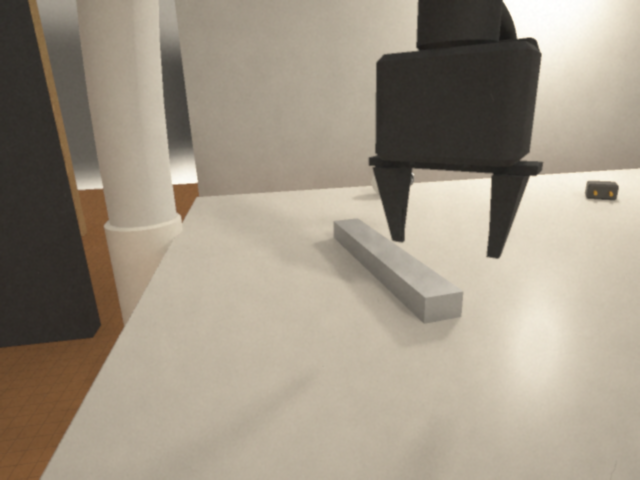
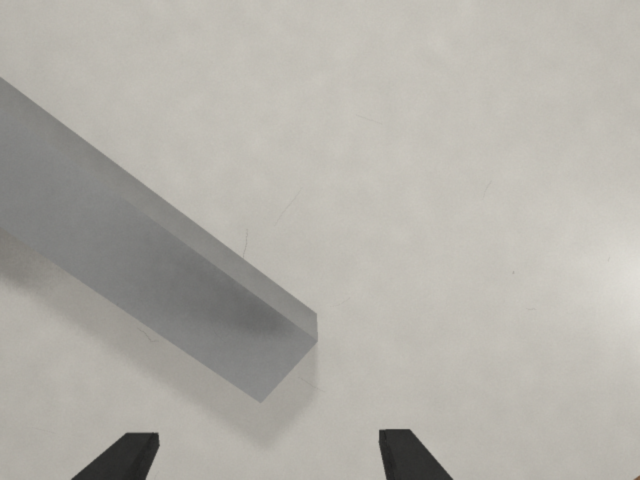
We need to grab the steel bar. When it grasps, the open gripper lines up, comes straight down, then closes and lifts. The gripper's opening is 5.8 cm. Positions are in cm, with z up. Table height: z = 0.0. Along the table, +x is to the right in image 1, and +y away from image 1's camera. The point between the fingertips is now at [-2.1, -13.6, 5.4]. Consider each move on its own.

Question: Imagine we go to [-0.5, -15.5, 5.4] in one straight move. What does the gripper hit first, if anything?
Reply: Nothing

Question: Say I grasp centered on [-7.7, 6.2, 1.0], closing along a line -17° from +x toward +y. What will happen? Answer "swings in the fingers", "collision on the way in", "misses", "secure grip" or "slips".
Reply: slips

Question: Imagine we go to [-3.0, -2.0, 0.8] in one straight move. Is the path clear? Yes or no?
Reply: No

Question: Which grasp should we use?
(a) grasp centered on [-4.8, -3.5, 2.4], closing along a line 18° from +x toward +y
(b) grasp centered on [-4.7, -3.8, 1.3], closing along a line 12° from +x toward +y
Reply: (b)

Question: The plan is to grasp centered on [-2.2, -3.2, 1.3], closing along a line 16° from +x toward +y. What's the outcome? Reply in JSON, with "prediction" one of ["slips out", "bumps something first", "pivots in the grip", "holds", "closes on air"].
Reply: {"prediction": "bumps something first"}

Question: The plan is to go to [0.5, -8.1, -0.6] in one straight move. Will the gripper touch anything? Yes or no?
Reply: Yes

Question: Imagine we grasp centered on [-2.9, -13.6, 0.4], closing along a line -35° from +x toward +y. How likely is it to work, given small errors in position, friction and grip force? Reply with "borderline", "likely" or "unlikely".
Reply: unlikely

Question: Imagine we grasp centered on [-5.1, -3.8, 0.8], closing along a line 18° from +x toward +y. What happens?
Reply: It's held firmly, and lifts cleanly.
